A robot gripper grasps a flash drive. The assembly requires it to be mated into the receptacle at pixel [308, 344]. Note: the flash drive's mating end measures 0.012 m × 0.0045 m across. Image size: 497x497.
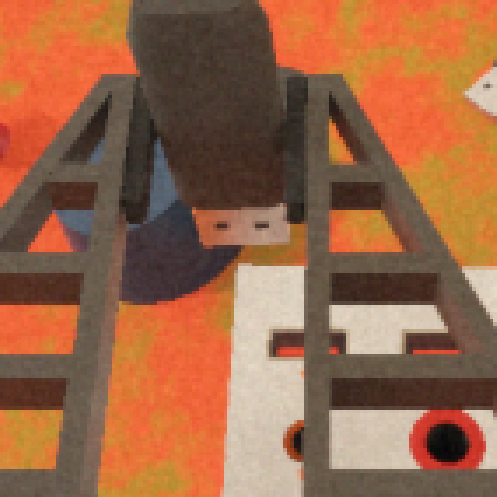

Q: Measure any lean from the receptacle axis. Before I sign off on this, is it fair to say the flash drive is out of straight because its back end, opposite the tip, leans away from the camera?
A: No

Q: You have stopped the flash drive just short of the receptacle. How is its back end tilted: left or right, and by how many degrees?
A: Left, 4°

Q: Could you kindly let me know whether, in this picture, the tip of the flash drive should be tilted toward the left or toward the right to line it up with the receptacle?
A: The tip should be tilted toward the left.

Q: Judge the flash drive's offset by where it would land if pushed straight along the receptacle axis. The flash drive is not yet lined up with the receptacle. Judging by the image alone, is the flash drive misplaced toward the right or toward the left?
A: Toward the left
